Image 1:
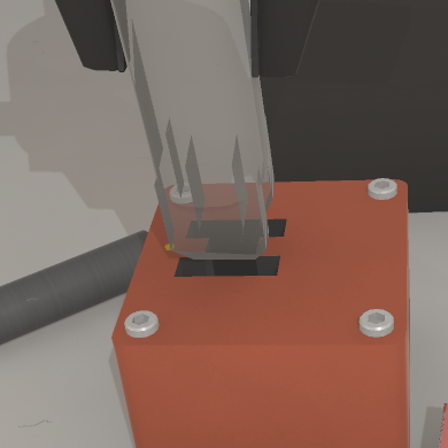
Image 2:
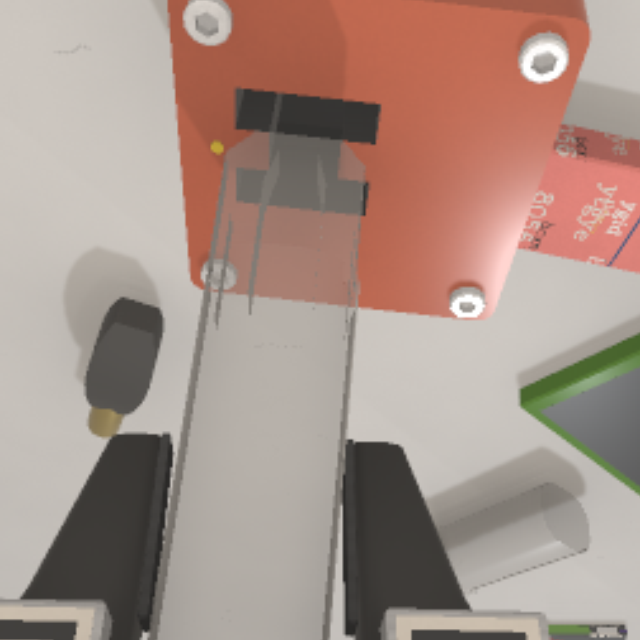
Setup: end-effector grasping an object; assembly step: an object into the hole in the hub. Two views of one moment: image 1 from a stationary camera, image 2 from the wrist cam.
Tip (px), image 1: [228, 237]
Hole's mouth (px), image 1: [232, 246]
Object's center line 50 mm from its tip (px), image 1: [190, 46]
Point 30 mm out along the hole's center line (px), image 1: [215, 119]
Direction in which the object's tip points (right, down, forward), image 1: [0.11, 0.64, 0.76]
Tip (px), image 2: [298, 162]
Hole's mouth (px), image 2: [304, 156]
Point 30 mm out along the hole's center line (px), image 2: [282, 300]
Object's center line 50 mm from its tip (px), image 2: [260, 479]
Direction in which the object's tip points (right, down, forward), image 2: [0.09, -0.93, 0.36]
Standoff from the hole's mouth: 2.2 mm
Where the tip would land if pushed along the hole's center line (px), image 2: [300, 153]
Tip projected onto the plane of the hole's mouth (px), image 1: [229, 245]
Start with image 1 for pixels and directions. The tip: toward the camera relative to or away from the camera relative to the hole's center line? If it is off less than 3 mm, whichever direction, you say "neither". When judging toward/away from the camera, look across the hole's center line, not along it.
neither
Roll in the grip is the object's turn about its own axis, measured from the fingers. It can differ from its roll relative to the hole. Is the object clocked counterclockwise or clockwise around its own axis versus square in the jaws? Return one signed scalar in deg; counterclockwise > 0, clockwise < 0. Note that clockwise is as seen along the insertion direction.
0.6
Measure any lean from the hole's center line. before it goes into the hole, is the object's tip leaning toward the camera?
no
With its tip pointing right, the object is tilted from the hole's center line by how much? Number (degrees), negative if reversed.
2.4
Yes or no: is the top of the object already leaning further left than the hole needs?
yes
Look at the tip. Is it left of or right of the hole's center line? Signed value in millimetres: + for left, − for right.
0.5
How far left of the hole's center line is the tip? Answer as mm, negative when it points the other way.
0.5
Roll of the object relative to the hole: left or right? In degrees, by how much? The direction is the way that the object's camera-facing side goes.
Left, 0.4°
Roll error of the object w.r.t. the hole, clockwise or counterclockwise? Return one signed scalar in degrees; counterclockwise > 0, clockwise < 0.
-0.4
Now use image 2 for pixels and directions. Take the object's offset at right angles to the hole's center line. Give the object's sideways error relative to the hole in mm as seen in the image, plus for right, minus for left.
-0.7 mm
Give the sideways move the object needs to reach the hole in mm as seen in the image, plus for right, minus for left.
+0.7 mm
